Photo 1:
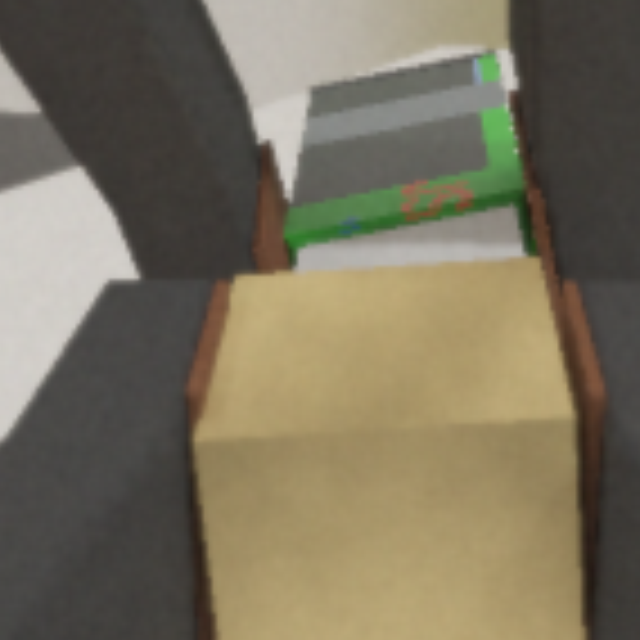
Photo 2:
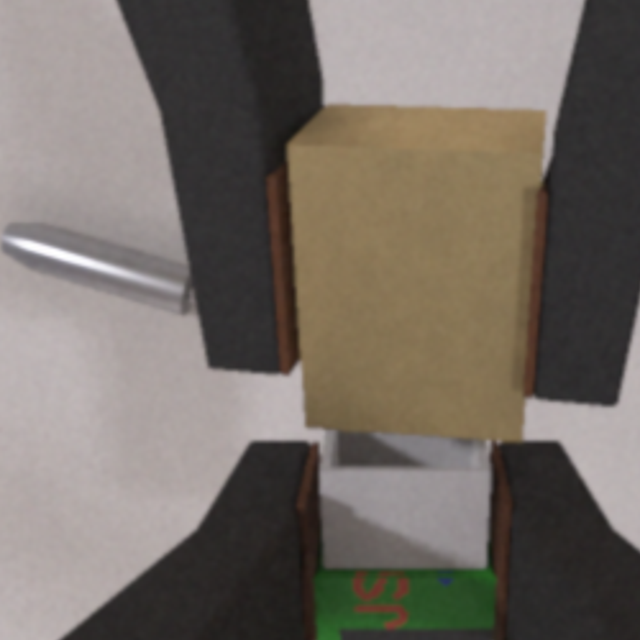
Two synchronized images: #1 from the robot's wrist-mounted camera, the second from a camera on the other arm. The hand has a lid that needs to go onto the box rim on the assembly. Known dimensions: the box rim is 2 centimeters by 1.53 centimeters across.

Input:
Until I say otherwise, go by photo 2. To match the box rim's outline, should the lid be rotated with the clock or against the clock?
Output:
against

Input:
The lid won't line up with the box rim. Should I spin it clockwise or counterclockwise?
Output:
Spin it 8° counterclockwise.

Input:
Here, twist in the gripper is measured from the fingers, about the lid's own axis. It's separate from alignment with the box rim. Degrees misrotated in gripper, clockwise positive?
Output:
-4°

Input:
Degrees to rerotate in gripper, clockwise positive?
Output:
+4°

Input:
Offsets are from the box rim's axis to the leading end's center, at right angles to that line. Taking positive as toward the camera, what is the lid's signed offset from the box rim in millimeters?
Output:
+2.1 mm

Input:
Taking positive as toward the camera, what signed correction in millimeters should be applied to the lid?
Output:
-2.1 mm

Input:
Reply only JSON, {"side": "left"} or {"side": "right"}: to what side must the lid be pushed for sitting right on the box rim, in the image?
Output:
{"side": "left"}

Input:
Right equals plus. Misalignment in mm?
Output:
2.1 mm
